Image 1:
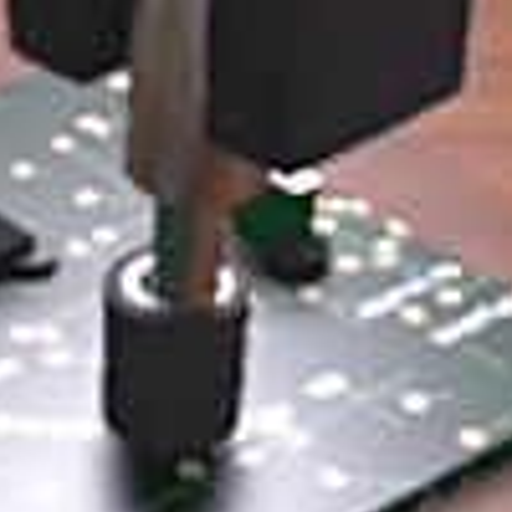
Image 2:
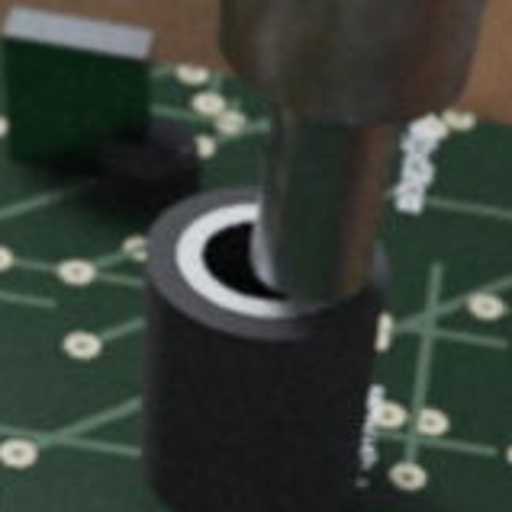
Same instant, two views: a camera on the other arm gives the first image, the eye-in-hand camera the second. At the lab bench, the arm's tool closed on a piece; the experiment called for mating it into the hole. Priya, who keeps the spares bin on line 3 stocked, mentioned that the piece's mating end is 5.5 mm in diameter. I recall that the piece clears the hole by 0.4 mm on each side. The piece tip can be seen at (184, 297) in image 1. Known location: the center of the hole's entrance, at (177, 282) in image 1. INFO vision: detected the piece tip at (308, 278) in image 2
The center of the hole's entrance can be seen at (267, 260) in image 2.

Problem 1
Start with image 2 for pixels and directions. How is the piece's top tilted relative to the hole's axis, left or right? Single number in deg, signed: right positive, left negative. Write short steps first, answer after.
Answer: Leading end at (308, 278)
10 mm back along its center line: (340, 73)
If it were straight, that would be at (331, 72)
The difference has a component of 9.4 px right
At about 24.14 px/mm, that's 9.4 / 24.14 = 0.4 mm
Its top leans asin(0.4 / 10) = 2° that way, so its leading end points left
So: +2
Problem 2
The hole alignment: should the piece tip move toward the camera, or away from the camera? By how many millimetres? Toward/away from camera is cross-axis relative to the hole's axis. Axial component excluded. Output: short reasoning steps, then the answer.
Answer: Image 2: leading end at (308, 278), hole at (267, 260)
Image 1: leading end at (184, 297), hole at (177, 282)
Let g be the gap along the axis, d the offset away from image 2's camera, and s the offset to the right in image 2
s ≈ 2.0 mm
In image 2 it looks -0.6 mm out along the axis: 0.82 g + 0.58 d - 0.01 s = -0.6
In image 1 it looks 0.6 mm across the axis (right is positive): 0.68 d + 0.73 s = 0.6
Solving: g = 0.2 mm, d = -1.3 mm
So: 1.3 mm away
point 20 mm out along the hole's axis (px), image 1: (189, 37)
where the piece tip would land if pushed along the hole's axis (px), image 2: (308, 282)
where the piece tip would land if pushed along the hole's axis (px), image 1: (184, 299)
